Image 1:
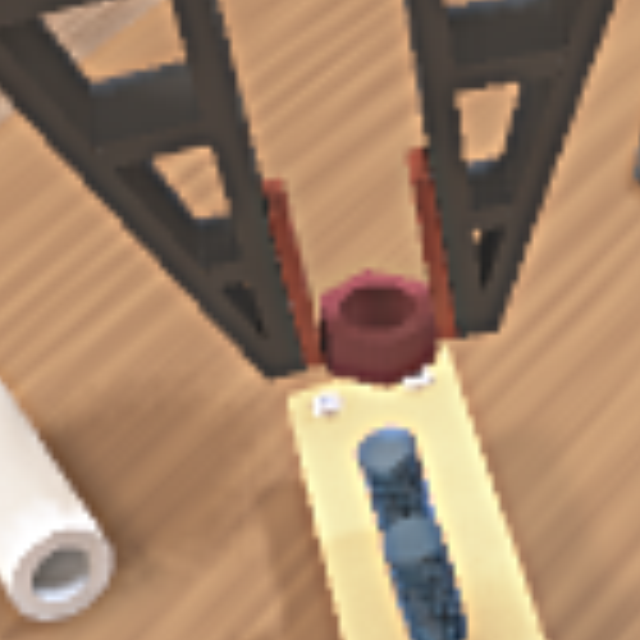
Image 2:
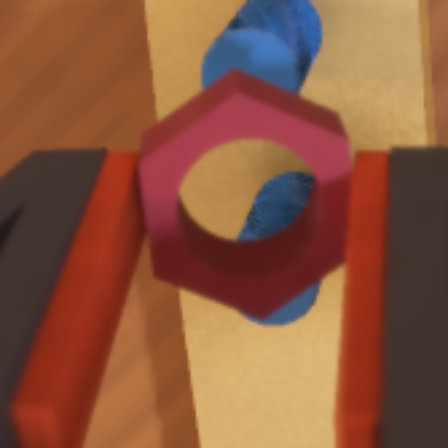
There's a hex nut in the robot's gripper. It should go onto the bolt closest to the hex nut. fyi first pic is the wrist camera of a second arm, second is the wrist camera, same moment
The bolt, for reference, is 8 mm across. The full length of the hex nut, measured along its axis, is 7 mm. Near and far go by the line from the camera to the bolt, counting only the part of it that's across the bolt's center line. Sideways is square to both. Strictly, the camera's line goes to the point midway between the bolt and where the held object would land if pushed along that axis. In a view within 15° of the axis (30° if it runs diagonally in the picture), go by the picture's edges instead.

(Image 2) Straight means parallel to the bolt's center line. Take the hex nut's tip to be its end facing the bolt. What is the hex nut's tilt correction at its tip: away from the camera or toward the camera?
The tip needs 6° toward the camera.
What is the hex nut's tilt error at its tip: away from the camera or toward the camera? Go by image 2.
The tip is off by 6° away from the camera.
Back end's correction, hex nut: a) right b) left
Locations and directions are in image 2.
b
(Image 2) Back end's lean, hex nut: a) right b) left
a
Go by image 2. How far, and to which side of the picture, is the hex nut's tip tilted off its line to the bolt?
10° to the left
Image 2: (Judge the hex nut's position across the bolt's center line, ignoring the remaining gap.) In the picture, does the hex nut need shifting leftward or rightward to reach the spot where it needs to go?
It needs shifting leftward.
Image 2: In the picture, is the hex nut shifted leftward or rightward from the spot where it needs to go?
It's shifted rightward.
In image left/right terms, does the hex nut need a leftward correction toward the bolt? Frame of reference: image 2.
Yes
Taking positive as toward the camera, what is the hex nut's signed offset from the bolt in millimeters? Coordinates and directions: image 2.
-1 mm
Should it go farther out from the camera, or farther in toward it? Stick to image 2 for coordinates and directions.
Farther in toward the camera, 1 mm.
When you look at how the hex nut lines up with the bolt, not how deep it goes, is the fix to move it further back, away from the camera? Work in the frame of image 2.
No
